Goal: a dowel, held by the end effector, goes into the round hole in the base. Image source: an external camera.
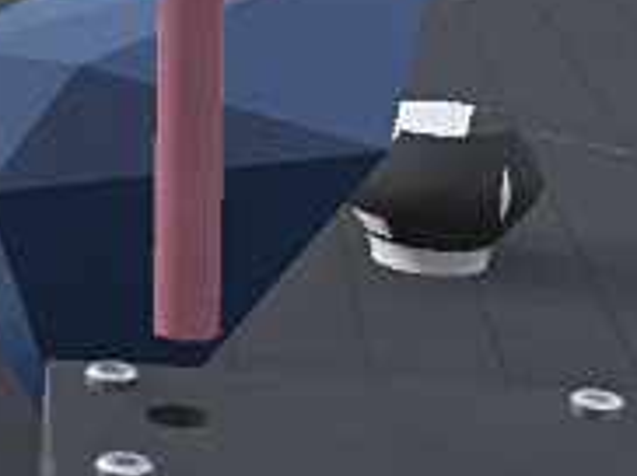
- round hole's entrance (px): (177, 416)
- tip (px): (186, 335)
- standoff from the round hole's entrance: 7.3 mm
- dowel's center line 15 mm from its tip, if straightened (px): (197, 162)
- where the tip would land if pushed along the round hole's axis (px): (180, 418)
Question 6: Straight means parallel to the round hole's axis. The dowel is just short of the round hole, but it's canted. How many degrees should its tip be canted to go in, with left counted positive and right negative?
+3°
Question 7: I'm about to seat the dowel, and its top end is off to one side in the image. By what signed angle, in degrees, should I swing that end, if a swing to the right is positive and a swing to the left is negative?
3°
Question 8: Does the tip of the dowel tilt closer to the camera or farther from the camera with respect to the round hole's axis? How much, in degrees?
6 degrees closer
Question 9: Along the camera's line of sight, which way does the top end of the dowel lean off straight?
Away from the camera
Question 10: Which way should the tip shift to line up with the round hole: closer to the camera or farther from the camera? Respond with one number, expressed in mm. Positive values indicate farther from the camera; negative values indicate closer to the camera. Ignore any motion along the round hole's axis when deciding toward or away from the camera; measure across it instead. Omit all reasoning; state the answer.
0.5
